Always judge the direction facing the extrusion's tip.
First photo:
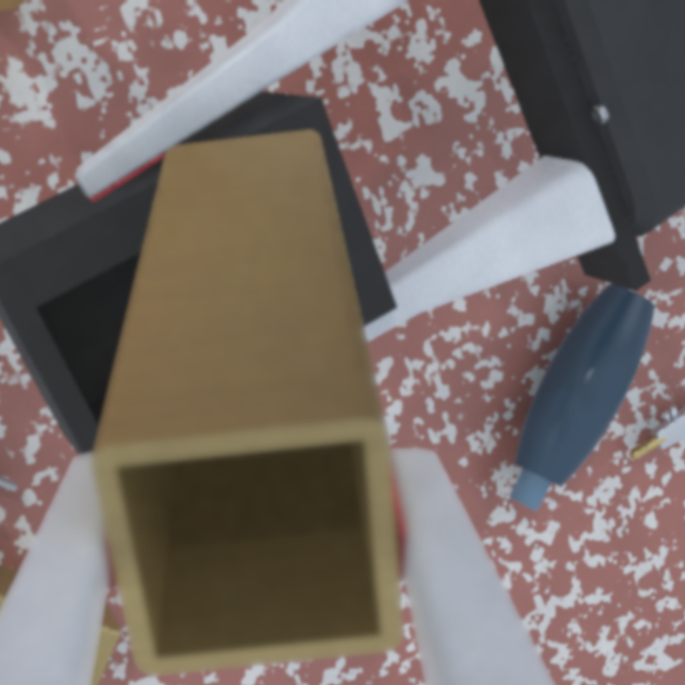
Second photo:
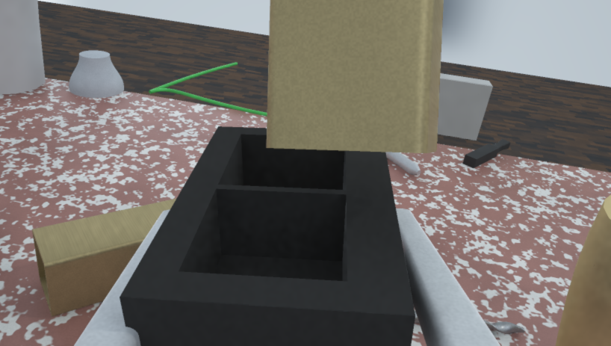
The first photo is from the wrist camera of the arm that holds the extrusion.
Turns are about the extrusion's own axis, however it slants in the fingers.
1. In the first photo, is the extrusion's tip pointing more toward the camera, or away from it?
Away
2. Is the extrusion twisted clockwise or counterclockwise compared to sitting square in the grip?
Clockwise
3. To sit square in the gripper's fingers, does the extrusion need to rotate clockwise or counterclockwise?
Counterclockwise
